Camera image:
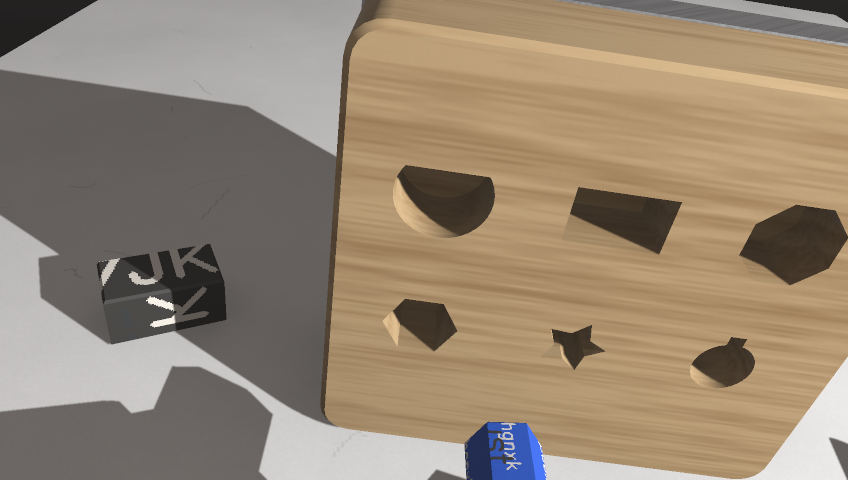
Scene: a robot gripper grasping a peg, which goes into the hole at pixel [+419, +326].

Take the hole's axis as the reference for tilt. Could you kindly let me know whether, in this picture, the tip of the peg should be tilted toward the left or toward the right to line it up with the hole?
The tip should be tilted toward the right.
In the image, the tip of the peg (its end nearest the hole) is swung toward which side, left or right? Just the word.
left
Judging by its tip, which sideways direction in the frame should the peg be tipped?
Right
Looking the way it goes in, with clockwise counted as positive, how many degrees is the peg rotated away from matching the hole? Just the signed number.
-5.0
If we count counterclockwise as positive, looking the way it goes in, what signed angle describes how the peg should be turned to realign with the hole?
-5.0°
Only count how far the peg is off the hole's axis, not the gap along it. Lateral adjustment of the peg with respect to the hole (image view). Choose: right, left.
Left
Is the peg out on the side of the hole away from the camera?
Yes
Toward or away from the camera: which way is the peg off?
Away from the camera
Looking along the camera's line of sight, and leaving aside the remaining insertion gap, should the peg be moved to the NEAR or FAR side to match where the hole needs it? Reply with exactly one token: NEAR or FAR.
NEAR
